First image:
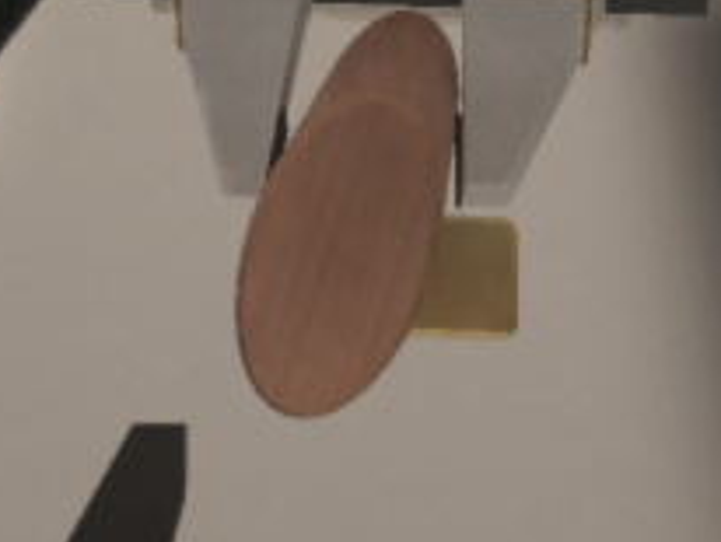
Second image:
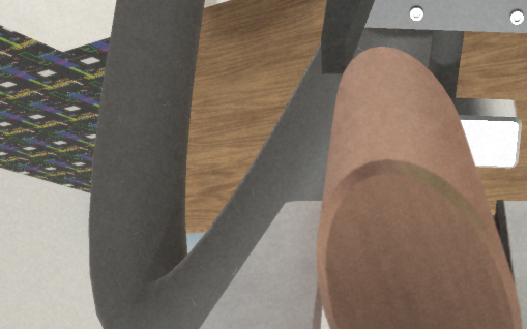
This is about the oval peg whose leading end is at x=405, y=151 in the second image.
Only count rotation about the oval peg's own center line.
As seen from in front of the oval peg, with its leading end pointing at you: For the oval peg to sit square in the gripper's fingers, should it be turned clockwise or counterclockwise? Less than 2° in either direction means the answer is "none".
Counterclockwise
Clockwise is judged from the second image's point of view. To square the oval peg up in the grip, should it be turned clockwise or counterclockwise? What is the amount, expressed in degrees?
Clockwise, 17°
